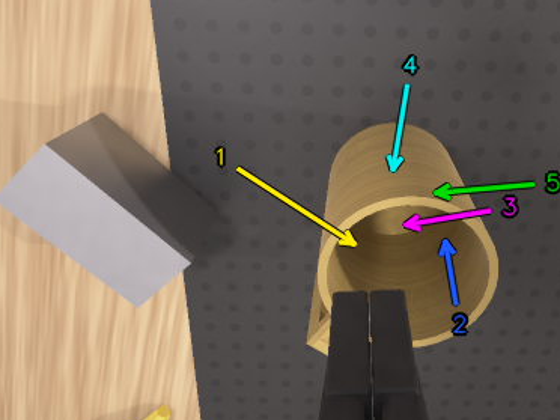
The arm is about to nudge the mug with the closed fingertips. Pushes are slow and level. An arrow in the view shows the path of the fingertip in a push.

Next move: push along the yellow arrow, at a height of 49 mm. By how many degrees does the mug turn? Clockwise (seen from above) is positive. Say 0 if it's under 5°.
-18
